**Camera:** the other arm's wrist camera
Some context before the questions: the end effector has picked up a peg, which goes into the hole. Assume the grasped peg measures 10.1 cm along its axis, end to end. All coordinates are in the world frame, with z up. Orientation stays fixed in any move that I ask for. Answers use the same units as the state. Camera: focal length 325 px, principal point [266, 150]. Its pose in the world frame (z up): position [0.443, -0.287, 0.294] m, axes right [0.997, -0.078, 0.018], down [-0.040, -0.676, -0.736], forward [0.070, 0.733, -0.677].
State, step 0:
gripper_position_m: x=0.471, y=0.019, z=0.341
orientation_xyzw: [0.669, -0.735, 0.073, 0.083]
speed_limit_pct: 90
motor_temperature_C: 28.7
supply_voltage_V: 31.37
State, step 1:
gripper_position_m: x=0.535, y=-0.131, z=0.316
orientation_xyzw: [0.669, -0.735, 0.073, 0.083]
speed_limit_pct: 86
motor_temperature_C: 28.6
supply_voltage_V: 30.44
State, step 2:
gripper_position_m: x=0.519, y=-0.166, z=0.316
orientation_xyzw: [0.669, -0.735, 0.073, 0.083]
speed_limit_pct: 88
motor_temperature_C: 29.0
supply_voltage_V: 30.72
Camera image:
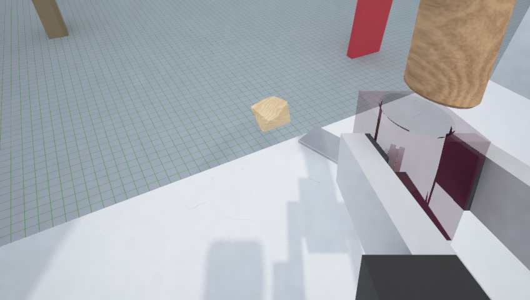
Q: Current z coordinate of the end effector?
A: 0.316

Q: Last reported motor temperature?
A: 29.0 C
